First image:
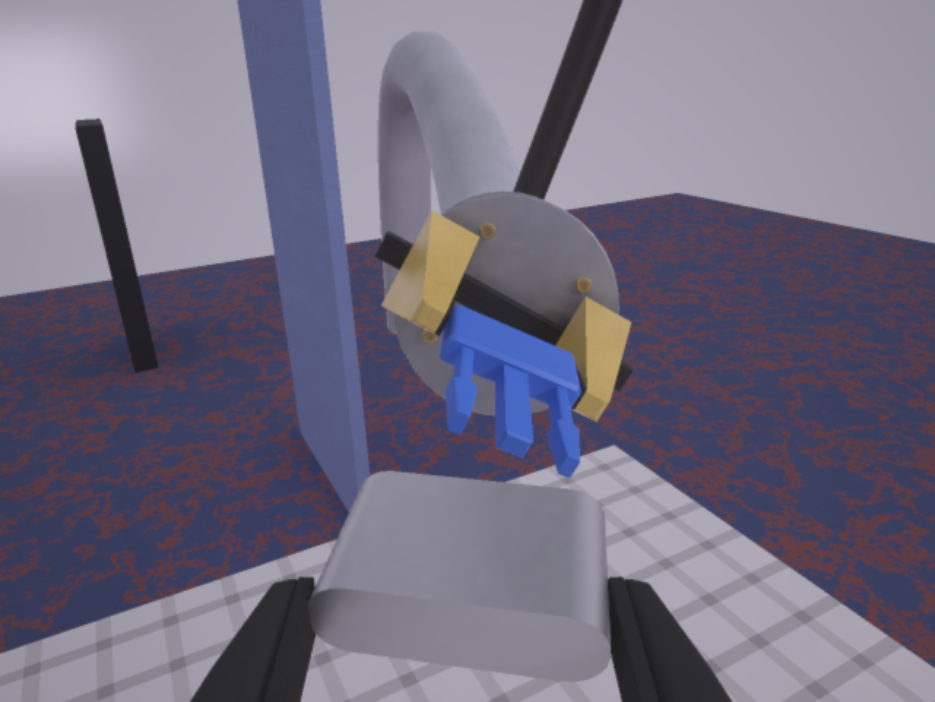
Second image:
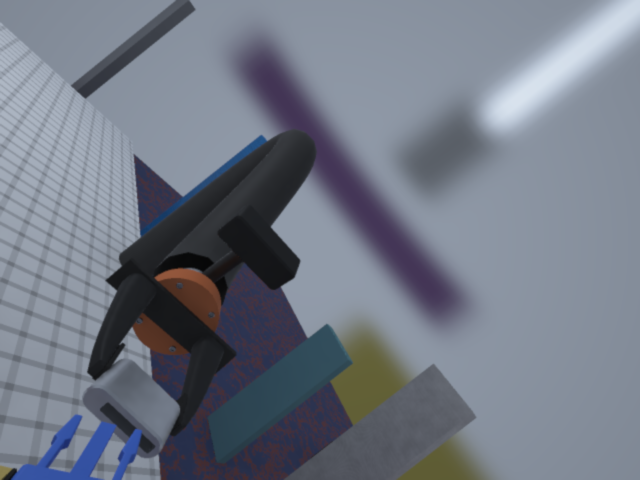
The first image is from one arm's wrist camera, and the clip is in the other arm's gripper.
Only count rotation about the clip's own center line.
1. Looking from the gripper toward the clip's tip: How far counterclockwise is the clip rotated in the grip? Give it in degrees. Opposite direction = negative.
-3
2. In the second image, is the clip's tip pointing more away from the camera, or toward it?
Away
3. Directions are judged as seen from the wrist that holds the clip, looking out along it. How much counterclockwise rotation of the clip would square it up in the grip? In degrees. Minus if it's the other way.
3
